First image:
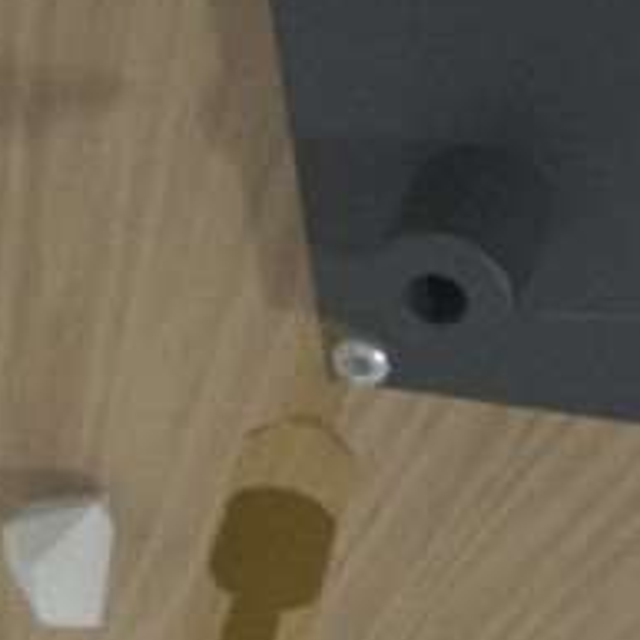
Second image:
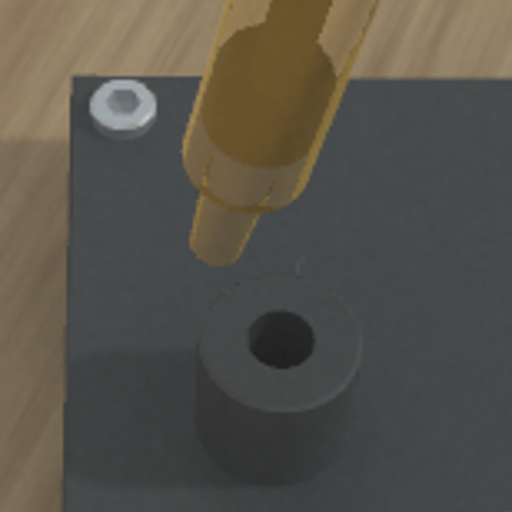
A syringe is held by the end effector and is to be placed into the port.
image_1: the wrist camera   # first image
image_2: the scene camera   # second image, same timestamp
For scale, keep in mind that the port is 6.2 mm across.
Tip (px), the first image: (333, 338)
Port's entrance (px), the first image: (435, 300)
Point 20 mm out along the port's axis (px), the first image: (363, 447)
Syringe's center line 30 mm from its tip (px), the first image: (254, 612)
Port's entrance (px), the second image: (281, 339)
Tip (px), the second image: (216, 242)
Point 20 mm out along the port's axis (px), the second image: (295, 209)
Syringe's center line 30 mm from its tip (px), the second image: (284, 51)
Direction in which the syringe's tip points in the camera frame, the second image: [-0.19, 0.50, 0.84]
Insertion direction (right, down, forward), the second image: [-0.05, 0.59, 0.81]
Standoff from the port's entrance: 10.5 mm
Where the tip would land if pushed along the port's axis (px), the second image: (212, 308)
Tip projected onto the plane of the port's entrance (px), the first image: (371, 265)

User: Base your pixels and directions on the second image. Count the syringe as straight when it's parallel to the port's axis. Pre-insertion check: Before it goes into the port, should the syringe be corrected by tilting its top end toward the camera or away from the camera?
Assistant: Its top end should be tilted 5° away from the camera.

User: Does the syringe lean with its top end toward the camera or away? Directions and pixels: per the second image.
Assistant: toward

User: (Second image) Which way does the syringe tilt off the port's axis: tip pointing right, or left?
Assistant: Left

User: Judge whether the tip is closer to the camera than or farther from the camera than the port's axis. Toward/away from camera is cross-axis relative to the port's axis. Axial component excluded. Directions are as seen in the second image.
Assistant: Farther

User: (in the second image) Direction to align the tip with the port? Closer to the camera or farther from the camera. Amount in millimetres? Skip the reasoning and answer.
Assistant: Closer, 2.7 mm

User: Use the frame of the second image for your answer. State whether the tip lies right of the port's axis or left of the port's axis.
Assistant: Left
